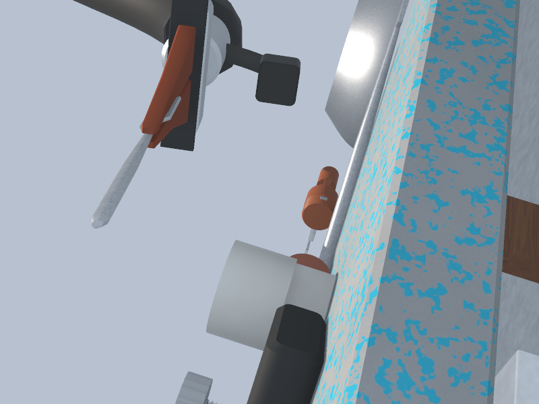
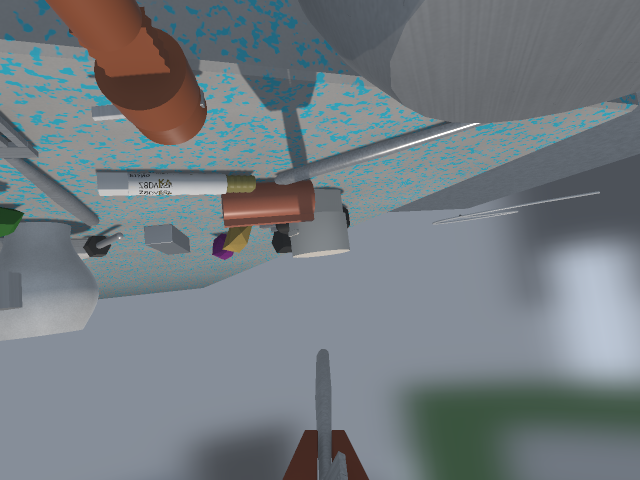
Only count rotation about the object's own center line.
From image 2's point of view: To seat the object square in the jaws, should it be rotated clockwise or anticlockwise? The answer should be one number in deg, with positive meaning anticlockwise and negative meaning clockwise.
28
